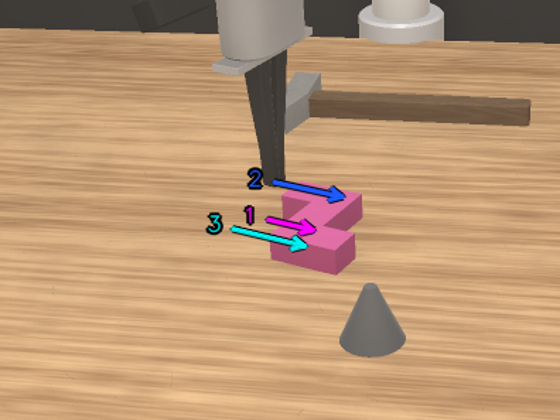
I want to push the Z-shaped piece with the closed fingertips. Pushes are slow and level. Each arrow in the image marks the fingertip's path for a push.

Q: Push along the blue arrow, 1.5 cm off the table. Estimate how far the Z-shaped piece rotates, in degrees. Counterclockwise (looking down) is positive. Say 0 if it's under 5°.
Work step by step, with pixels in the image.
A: The push goes from (274, 182) to (341, 196).
In the image, it goes mostly right.
The center of mass is at (317, 225). Projected to the push's height, it's at (317, 219).
The push's line passes above the center of mass.
Pushing right, above the center of mass, turns it clockwise.
Answer: -29
